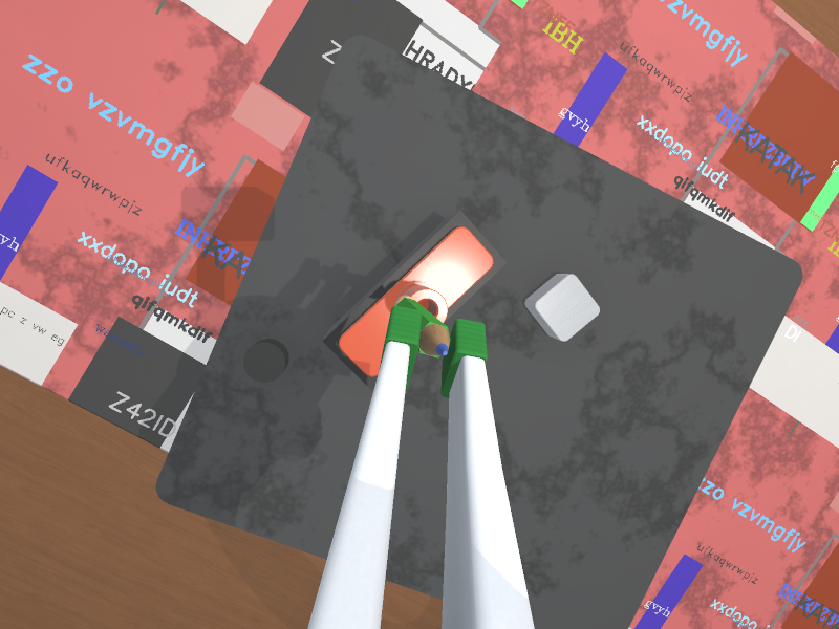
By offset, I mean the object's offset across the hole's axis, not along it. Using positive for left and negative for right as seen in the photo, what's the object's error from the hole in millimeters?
+12.6 mm

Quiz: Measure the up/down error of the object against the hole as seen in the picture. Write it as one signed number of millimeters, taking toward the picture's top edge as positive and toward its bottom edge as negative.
+4.1 mm

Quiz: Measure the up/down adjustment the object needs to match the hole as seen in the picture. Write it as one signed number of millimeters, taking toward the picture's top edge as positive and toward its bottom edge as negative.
-4.1 mm
